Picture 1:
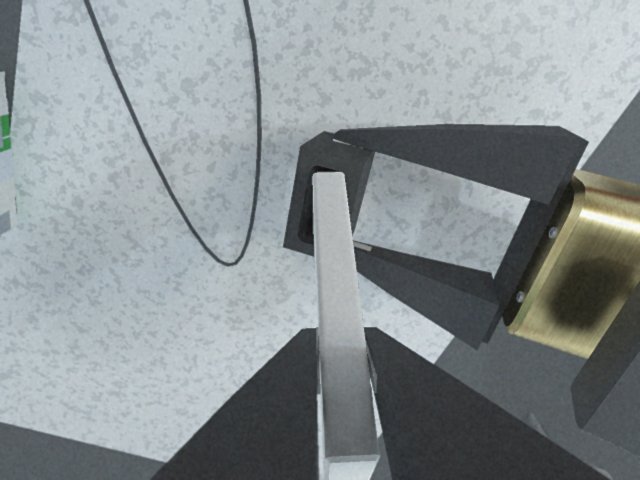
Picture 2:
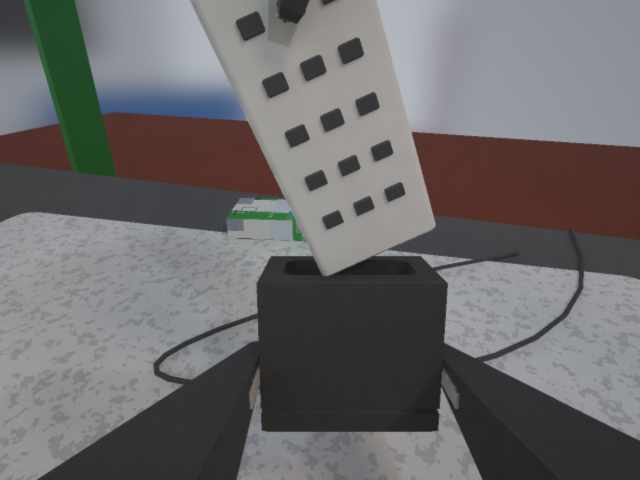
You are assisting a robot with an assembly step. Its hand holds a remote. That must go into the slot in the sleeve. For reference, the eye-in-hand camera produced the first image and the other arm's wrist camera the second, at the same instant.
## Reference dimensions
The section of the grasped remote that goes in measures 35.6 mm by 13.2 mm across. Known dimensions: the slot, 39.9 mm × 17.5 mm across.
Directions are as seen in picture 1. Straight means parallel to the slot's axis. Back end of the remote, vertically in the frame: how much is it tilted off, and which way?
24.7°, down

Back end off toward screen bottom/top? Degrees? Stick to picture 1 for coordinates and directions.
Toward screen bottom, 24.7°

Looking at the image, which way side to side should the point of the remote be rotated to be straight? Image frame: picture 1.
Right

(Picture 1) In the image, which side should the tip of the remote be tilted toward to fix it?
Right

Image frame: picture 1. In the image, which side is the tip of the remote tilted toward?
Left

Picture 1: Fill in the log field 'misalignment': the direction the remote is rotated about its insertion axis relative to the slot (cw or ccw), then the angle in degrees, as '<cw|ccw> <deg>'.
ccw 8.8

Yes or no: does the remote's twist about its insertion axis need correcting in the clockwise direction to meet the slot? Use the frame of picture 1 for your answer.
Yes

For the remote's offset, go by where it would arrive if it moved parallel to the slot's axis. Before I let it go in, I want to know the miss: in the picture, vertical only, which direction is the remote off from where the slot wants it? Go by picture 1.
Up

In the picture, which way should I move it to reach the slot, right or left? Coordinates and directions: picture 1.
left

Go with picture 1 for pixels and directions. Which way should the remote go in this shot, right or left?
It should go left.

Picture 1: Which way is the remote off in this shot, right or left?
It's off to the right.
